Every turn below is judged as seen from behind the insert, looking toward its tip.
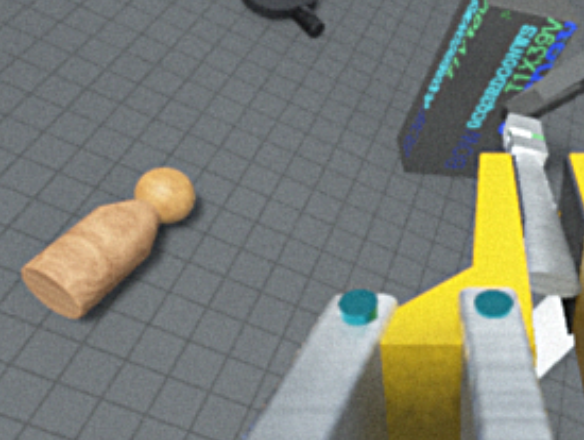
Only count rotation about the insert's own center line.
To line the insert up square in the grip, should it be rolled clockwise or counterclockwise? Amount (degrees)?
counterclockwise, 15°
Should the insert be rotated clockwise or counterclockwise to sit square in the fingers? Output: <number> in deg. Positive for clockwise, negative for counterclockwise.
-15
